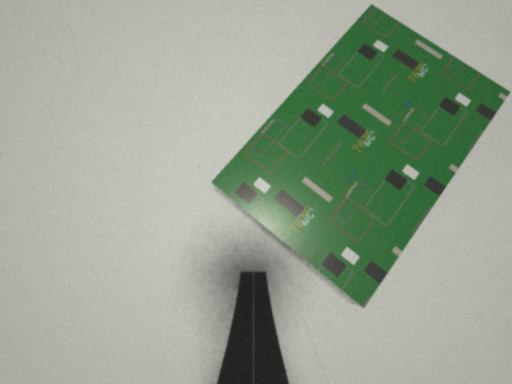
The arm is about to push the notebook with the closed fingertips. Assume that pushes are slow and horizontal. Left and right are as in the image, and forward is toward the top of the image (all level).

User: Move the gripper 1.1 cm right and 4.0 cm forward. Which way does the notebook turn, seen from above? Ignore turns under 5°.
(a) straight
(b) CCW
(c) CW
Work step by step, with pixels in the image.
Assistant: The push goes from [253, 276] to [274, 195].
In the image, it goes mostly up.
The center of mass is at [363, 139].
The push's line passes left of the center of mass.
Pushing up, left of the center of mass, turns it clockwise.
Answer: c

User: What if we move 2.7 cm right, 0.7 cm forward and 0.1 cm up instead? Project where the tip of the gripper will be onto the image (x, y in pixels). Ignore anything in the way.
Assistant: [307, 262]
